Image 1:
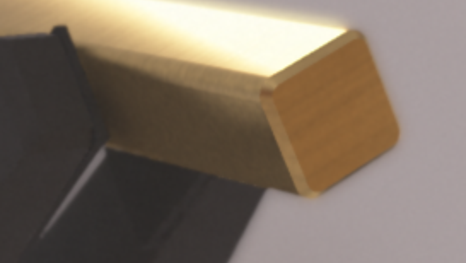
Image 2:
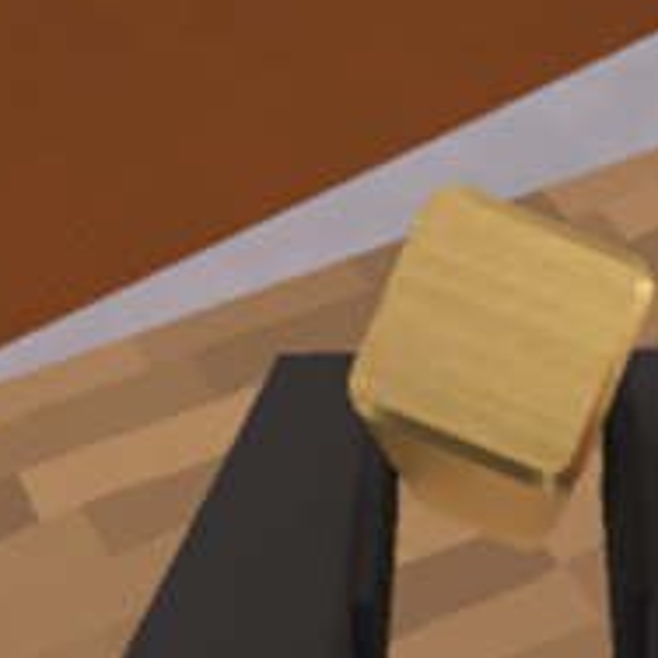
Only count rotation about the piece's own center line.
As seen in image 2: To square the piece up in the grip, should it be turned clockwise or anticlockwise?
Anticlockwise

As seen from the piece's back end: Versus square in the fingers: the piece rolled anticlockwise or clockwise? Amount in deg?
22.5° clockwise
